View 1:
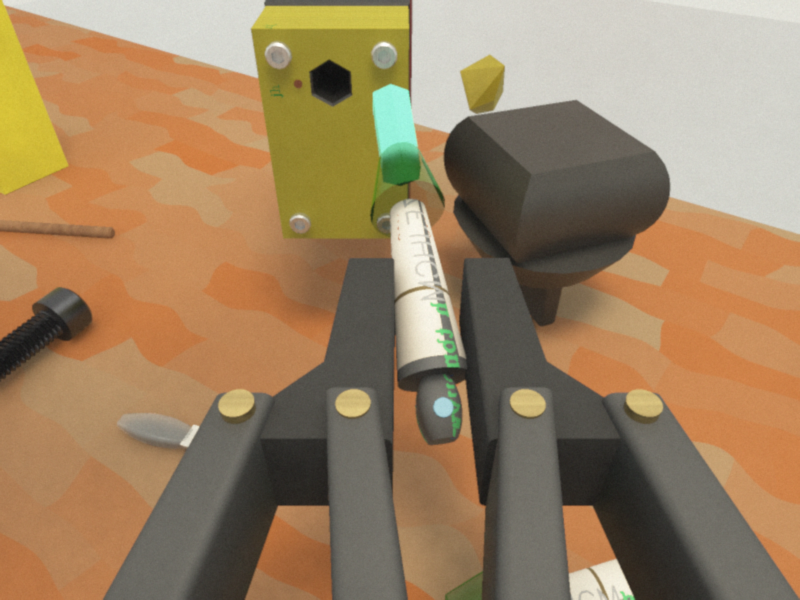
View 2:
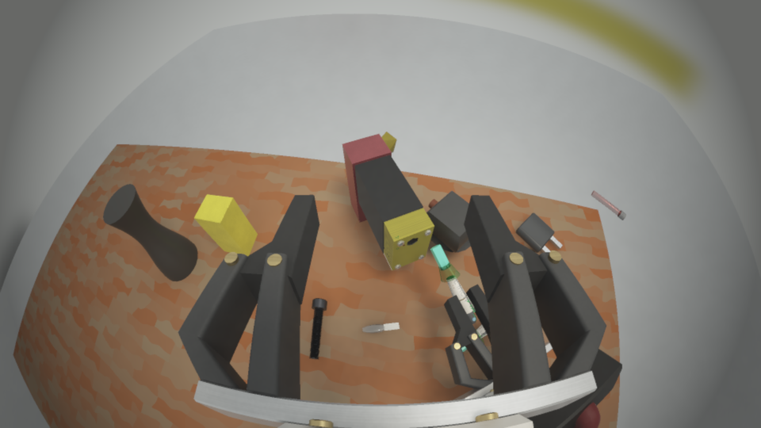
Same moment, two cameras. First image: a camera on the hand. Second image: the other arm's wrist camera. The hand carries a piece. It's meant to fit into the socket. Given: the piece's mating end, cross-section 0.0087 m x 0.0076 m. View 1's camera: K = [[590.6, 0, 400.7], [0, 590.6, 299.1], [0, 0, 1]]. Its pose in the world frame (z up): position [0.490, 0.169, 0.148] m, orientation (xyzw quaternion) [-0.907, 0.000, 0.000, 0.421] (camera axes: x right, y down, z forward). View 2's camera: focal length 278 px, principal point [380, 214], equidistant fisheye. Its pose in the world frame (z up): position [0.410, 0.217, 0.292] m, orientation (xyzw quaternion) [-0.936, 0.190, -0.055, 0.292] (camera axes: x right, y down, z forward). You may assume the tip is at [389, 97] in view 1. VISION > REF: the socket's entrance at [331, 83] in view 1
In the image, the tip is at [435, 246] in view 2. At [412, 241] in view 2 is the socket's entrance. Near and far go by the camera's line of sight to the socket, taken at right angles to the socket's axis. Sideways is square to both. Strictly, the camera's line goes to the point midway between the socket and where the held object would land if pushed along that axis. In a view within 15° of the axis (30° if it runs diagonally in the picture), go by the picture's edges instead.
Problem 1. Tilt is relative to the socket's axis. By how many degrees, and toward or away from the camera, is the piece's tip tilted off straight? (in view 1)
27 degrees, toward the camera.
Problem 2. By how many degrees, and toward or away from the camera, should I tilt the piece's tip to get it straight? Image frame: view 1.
27 degrees, away from the camera.
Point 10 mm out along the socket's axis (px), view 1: [326, 100]
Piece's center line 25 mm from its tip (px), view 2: [448, 274]
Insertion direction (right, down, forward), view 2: [-0.39, -0.76, 0.53]
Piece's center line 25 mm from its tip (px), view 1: [405, 198]
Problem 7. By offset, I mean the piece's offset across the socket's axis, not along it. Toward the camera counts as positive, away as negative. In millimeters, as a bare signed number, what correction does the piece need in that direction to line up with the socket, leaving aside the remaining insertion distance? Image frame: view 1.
-4
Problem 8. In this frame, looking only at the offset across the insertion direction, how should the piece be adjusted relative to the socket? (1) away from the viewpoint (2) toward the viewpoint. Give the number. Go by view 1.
1
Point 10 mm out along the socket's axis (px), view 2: [418, 251]
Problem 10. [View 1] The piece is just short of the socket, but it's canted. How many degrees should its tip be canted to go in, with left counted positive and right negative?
-13°
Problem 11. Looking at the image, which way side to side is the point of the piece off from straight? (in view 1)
Left
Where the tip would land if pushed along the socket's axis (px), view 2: [428, 234]
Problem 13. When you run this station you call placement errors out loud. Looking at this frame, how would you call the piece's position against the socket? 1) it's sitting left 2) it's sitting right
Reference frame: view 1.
2
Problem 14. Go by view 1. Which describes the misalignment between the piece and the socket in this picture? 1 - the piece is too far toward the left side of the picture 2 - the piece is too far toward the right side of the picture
2
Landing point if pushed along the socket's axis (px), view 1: [390, 77]
